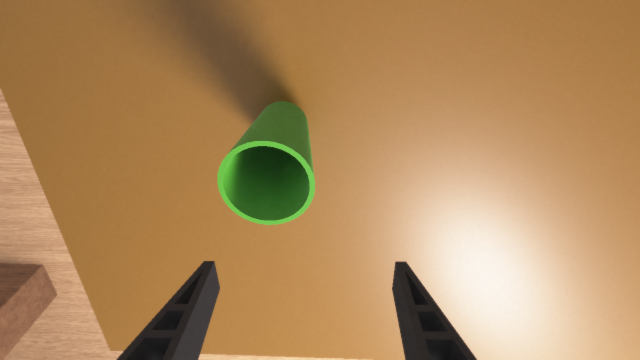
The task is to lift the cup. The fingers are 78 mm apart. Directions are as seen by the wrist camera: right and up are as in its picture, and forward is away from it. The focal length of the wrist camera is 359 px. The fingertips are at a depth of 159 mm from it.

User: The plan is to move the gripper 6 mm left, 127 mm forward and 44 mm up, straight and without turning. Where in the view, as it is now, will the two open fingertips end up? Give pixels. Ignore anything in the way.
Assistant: (255, 177) and (352, 177)

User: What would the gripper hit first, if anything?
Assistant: The cup

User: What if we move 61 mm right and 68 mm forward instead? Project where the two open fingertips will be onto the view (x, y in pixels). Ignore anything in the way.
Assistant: (344, 246) and (468, 246)

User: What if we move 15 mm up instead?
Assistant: (217, 240) and (393, 240)
